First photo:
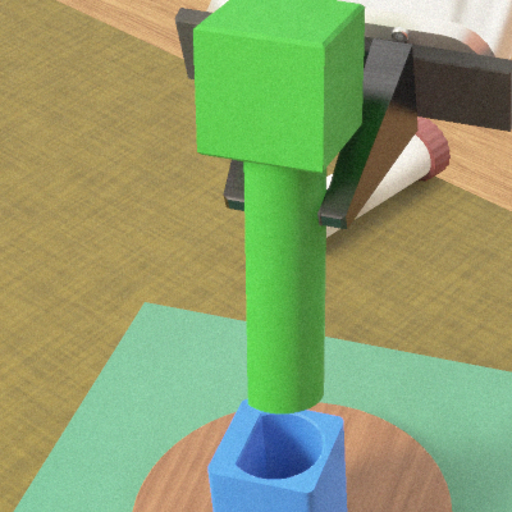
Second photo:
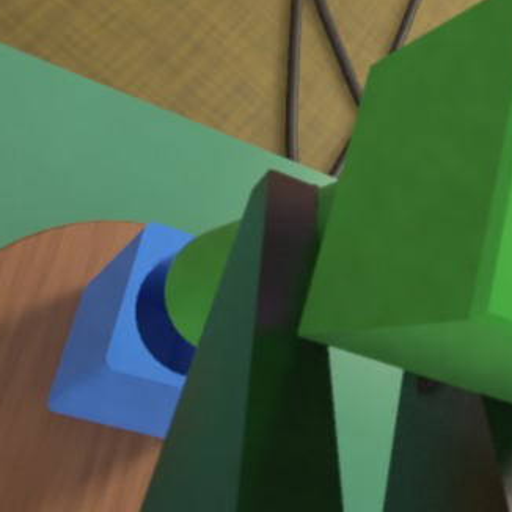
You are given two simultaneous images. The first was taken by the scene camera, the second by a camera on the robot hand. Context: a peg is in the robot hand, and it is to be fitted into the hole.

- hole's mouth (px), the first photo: (276, 444)
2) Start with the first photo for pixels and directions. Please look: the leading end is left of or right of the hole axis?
right
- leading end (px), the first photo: (282, 391)
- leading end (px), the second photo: (226, 290)
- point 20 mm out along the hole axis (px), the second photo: (236, 286)
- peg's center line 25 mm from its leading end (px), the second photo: (276, 279)
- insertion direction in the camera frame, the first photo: [-0.03, 0.73, 0.69]
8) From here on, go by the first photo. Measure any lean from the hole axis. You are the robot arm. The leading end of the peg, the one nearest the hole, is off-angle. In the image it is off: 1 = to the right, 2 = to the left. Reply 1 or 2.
2
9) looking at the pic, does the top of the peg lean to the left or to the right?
right
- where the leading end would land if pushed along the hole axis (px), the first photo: (286, 441)
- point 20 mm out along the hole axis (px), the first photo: (272, 397)
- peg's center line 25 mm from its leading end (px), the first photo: (282, 318)
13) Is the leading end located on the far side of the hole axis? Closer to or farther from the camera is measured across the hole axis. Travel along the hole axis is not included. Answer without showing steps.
yes
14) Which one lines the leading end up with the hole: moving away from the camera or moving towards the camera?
towards
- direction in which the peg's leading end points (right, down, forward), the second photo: [-0.54, 0.22, 0.82]
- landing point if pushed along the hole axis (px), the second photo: (187, 317)
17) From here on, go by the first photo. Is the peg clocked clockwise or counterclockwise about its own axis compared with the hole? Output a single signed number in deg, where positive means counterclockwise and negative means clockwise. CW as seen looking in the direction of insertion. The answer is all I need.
0
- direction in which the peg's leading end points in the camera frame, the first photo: [-0.06, 0.85, 0.53]
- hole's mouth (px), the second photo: (199, 312)
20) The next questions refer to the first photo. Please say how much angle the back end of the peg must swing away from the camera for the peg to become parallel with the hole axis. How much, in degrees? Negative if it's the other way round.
-11
